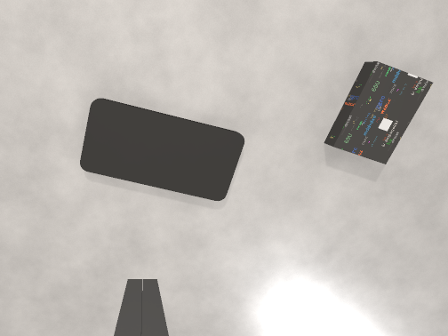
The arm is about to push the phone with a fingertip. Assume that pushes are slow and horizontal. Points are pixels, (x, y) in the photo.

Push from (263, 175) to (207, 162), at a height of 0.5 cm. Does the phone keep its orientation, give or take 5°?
Yes.
